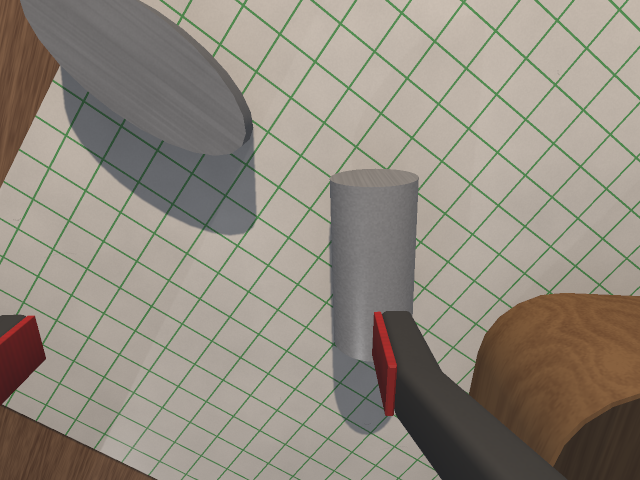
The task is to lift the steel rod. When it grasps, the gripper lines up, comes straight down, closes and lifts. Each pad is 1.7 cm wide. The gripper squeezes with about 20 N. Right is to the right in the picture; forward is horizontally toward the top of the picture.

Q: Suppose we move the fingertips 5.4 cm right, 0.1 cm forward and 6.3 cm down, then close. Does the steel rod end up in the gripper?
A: Yes.

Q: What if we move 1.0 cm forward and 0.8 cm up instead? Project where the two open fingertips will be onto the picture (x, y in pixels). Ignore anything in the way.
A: [17, 321] and [377, 318]

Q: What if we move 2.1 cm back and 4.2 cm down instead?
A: [110, 325] and [358, 322]

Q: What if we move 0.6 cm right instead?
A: [61, 336] and [391, 333]
